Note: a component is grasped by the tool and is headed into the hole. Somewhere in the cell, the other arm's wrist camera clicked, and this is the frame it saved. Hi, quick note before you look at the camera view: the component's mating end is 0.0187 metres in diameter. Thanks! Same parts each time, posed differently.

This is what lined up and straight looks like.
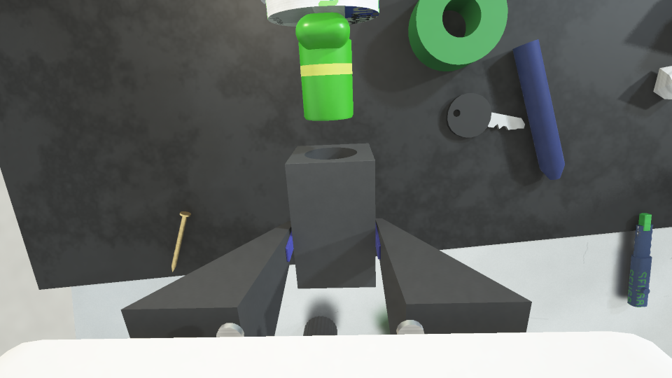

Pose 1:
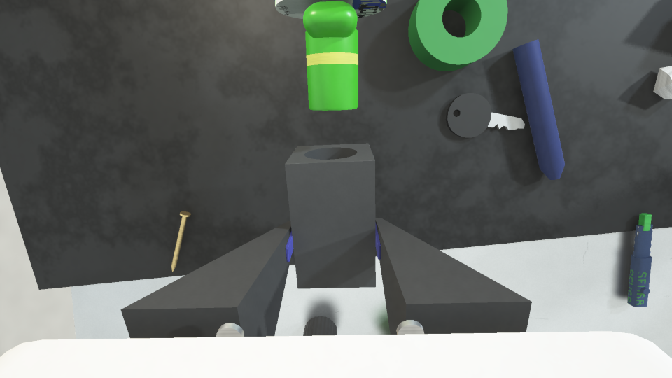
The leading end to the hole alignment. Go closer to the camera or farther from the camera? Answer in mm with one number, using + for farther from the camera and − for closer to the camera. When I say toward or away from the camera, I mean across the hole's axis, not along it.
-0.5

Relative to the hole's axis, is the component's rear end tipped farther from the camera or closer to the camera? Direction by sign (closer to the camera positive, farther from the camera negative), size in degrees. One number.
-1.9

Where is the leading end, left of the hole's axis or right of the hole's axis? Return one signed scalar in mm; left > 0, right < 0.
-1.9
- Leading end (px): (333, 108)
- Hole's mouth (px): (330, 153)
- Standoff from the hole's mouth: 17.0 mm

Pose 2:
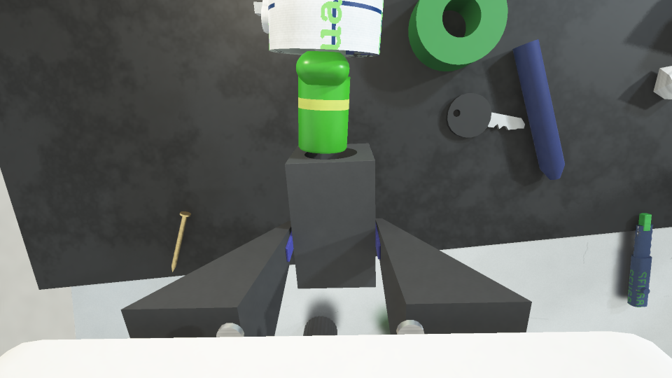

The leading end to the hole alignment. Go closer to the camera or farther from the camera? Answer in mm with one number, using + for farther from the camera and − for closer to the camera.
1.9

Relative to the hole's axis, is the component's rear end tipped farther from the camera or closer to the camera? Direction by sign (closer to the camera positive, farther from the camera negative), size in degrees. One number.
0.8

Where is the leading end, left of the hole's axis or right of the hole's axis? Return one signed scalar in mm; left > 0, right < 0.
3.1
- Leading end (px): (322, 148)
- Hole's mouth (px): (330, 153)
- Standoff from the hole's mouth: 2.5 mm

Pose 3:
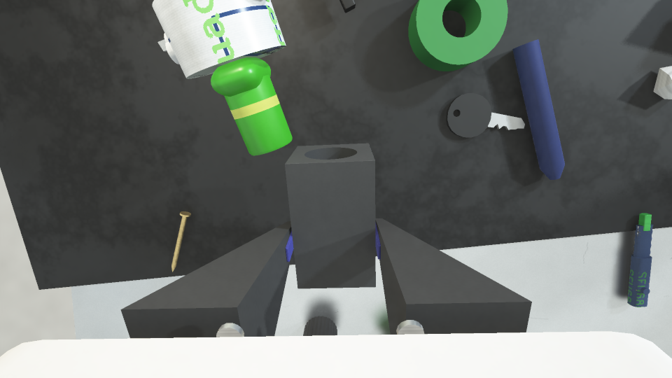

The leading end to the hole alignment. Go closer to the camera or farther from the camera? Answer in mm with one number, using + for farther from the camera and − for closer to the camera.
-8.6

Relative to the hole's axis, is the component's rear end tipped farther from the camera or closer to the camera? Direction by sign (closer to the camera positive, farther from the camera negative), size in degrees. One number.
1.5

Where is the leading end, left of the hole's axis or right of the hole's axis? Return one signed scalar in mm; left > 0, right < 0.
23.6
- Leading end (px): (271, 146)
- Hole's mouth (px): (330, 153)
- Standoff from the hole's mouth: 2.5 mm
